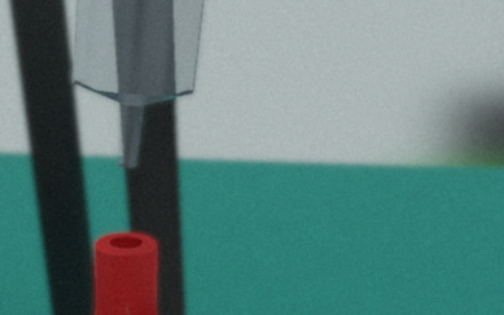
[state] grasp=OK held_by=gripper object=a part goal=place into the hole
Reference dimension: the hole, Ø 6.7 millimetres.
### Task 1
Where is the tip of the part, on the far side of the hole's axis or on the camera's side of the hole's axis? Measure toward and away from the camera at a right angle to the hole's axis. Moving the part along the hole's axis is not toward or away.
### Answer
camera's side
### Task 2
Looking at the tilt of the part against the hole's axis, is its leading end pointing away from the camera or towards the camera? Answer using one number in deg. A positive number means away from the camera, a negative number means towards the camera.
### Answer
-1
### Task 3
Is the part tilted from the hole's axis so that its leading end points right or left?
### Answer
left
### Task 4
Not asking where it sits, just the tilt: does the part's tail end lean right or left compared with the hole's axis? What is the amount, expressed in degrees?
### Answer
5° right
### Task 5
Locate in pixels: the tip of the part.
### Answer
[126, 165]
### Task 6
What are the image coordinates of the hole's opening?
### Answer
[125, 242]
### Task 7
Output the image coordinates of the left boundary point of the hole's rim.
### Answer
[109, 242]
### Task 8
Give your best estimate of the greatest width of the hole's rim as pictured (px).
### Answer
33
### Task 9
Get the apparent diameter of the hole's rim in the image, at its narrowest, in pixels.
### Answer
12
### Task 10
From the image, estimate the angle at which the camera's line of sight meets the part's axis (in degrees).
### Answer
77
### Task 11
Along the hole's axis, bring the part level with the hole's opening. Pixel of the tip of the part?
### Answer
[126, 252]
